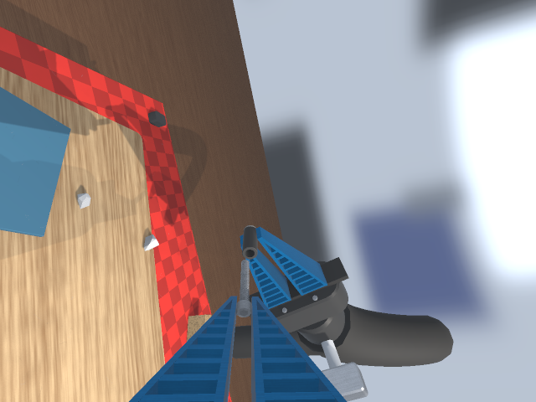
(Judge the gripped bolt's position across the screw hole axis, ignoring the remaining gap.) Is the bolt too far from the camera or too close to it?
Too far from the camera, by 8.5 mm.
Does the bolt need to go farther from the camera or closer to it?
Closer to the camera, by 8.5 mm.
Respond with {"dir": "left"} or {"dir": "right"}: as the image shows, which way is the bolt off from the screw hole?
{"dir": "left"}
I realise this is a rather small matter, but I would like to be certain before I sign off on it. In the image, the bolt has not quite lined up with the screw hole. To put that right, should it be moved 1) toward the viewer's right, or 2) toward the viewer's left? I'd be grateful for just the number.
1
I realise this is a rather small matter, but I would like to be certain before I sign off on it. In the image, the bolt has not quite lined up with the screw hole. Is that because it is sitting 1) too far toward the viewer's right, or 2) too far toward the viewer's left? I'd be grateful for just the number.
2
